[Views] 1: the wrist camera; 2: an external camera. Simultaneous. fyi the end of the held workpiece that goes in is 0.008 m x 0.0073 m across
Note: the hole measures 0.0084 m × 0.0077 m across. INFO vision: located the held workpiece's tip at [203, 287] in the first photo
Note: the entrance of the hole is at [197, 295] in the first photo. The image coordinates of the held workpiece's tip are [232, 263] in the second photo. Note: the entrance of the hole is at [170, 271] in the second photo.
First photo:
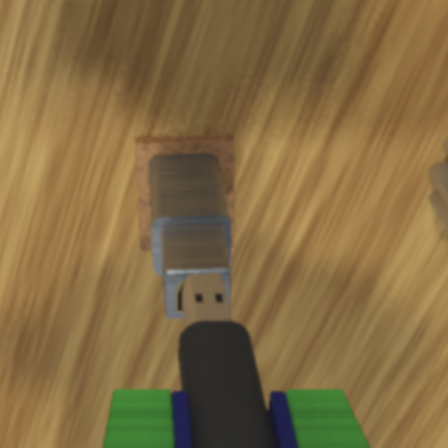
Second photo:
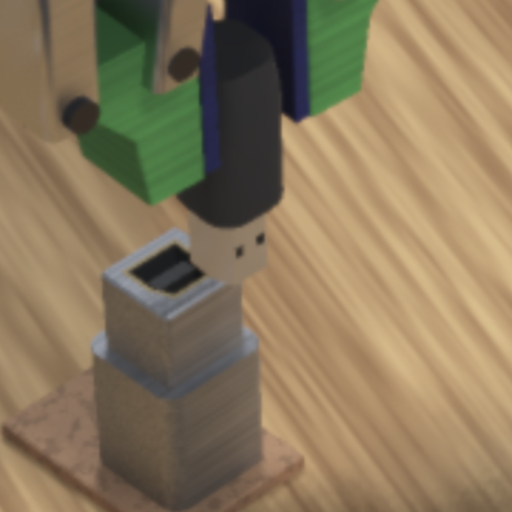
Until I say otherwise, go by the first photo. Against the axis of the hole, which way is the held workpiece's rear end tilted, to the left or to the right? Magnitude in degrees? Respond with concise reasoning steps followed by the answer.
Leading end at [203, 287]
20 mm back along its center line: [221, 391]
If it were straight, that would be at [218, 394]
The difference has a component of 3.1 px to the right
At about 6.32 px/mm, that's 3.1 / 6.32 = 0.5 mm
Its rear end leans asin(0.5 / 20) = 1° that way, so its leading end points to the left
Answer: Right, 1°
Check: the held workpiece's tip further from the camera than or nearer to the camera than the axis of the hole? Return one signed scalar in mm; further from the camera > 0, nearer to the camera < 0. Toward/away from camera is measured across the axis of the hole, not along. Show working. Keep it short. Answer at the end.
The first photo: leading end at [203, 287], hole at [197, 295]
The second photo: leading end at [232, 263], hole at [170, 271]
Let g be the gap along the axis, d the offset away from the first photo's camera, and s the offset to the right in the first photo
s ≈ 1.3 mm
In the first photo it looks -1.1 mm out along the axis: 0.75 g + 0.66 d = -1.1
In the second photo it looks 7.9 mm across the axis (right is positive): -0.71 d - 0.7 s = 7.9
Solving: g = 9.5 mm, d = -12.4 mm
Answer: -12.4
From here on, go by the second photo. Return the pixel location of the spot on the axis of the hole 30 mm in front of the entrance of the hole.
[160, 95]
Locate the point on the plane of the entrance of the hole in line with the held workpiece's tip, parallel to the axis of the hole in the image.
[235, 316]
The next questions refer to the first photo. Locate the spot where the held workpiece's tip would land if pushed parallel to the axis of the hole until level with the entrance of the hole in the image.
[198, 248]
